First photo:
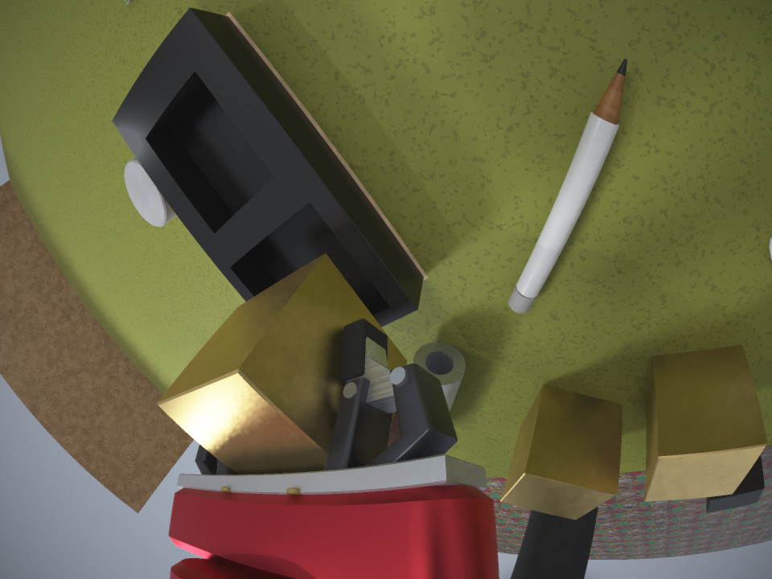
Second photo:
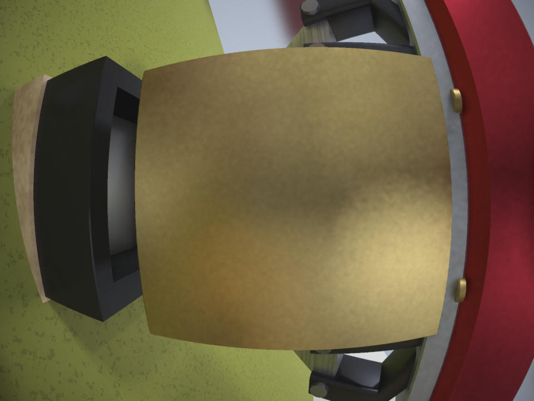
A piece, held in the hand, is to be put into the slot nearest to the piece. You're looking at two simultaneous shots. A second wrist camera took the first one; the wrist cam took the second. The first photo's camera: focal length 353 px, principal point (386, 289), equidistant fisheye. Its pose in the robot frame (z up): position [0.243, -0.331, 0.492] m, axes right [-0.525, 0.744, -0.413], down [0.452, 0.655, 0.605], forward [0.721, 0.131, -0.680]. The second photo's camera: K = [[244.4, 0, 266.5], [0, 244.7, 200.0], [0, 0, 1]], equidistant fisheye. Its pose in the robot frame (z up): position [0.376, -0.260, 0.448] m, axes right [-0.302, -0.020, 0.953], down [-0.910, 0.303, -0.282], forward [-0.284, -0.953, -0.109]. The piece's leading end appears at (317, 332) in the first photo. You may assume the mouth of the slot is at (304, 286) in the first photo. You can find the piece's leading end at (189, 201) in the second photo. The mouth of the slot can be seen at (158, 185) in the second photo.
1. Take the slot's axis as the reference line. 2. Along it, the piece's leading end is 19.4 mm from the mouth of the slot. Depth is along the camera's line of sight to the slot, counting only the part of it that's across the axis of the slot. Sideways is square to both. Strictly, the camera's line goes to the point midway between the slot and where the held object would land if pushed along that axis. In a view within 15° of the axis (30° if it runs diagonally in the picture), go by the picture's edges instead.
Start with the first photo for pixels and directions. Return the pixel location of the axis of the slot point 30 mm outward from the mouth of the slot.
(275, 325)

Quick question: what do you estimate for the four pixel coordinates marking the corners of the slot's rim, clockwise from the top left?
(229, 267), (310, 202), (390, 306), (302, 350)

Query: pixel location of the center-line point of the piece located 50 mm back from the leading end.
(262, 433)

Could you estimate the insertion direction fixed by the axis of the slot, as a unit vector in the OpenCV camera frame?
[0.17, -0.50, 0.85]

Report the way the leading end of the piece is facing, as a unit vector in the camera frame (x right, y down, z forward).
[0.21, -0.53, 0.82]

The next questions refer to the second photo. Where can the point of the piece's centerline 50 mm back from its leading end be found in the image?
(374, 197)

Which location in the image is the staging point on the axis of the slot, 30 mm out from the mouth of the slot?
(238, 186)

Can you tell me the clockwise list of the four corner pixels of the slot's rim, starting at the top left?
(117, 86), (190, 128), (188, 244), (113, 282)

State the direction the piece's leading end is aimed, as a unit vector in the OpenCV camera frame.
[-0.99, 0.02, 0.11]

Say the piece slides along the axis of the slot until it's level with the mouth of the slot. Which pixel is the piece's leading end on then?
(134, 199)

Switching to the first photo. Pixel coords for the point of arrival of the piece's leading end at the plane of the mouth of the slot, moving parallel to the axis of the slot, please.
(332, 306)

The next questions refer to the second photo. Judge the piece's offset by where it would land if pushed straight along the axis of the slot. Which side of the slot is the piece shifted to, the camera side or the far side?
The camera side, 14 mm.

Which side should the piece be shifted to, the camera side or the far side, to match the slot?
The far side, 14 mm.

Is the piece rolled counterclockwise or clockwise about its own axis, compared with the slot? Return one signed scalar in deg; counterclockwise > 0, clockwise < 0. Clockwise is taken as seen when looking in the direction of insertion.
-2

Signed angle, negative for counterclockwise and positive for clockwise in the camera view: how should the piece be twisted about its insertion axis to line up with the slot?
-2°

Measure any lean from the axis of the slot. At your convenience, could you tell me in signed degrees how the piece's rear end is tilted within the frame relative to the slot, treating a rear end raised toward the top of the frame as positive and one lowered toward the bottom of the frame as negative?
+3°

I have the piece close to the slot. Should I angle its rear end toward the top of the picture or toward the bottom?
Bottom
